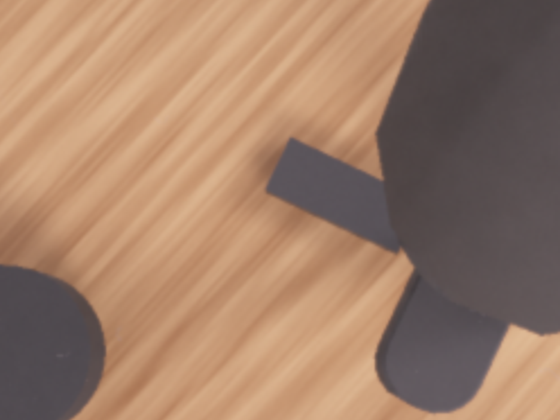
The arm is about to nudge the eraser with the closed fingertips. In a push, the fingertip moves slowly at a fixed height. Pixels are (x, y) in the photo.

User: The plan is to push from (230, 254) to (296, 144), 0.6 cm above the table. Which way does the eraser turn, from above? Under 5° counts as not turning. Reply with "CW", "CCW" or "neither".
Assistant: CW
